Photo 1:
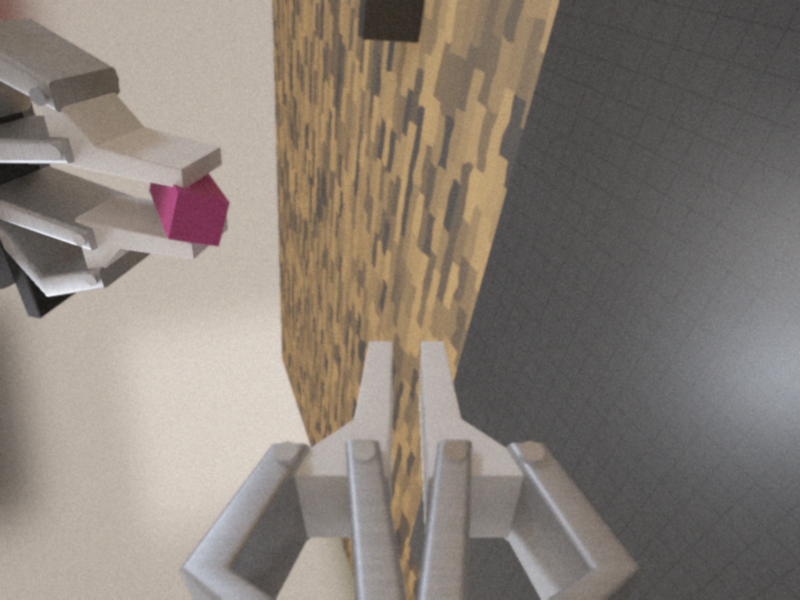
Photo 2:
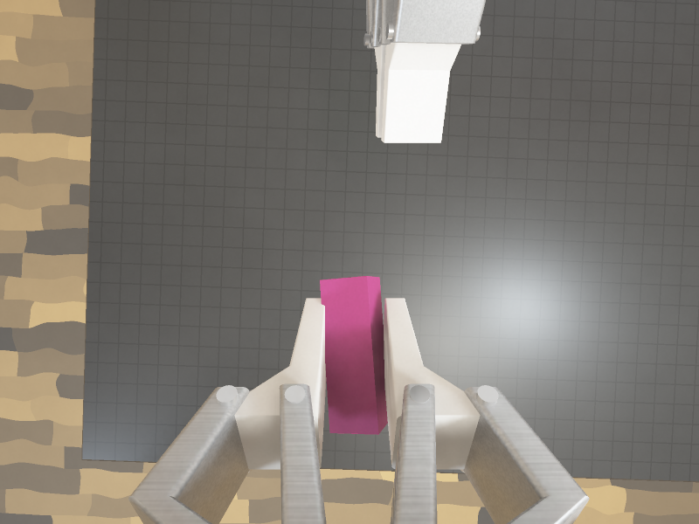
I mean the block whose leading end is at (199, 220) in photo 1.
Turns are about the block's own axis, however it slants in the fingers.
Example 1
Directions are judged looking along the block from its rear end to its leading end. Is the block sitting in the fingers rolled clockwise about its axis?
No
